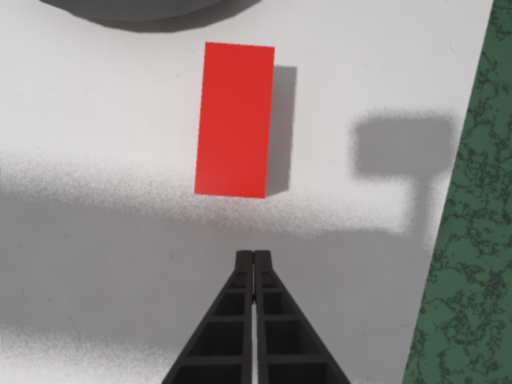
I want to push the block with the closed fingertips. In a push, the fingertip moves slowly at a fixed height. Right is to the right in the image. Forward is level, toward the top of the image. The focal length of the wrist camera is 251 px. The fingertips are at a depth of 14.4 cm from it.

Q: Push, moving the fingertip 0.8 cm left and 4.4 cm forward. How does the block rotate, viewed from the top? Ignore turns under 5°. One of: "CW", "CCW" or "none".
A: none

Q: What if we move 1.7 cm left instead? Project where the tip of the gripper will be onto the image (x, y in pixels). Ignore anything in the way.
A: (224, 258)

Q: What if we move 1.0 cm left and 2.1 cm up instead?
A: (234, 268)
